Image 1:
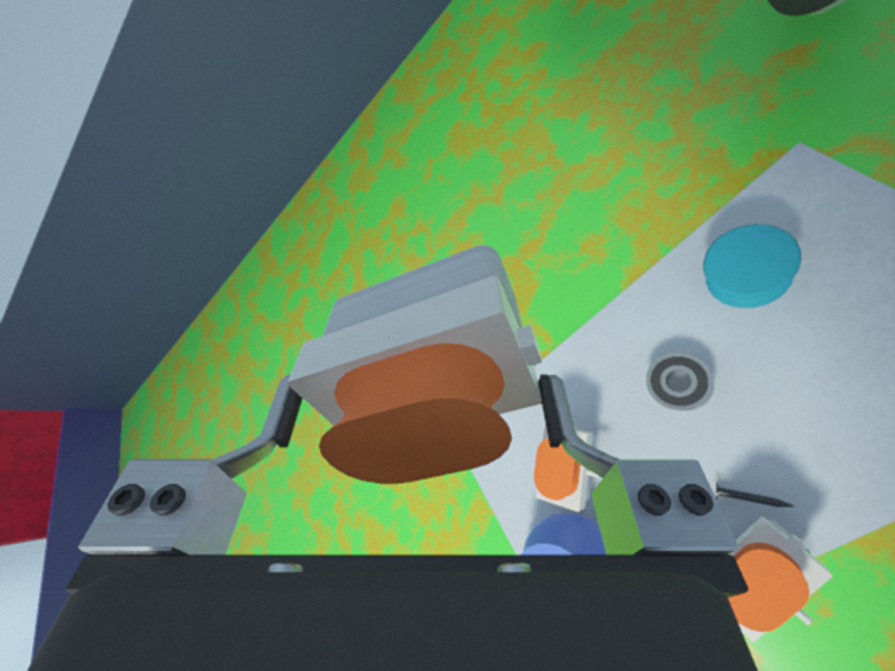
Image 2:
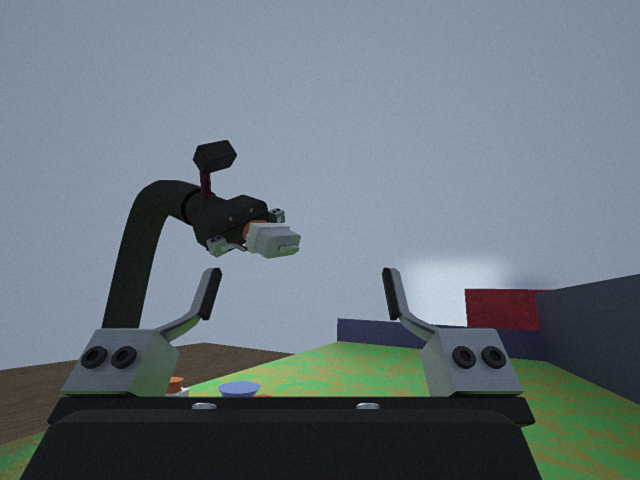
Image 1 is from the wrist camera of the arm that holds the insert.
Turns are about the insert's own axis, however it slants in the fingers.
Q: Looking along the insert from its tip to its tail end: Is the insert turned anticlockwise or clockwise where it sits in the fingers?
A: Clockwise
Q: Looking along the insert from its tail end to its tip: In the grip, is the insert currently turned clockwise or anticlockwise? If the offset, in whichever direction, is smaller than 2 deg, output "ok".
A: Anticlockwise
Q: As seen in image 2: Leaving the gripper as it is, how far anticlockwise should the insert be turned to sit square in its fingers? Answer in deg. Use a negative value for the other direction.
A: 23
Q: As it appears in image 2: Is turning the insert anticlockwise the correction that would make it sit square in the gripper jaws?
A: Yes
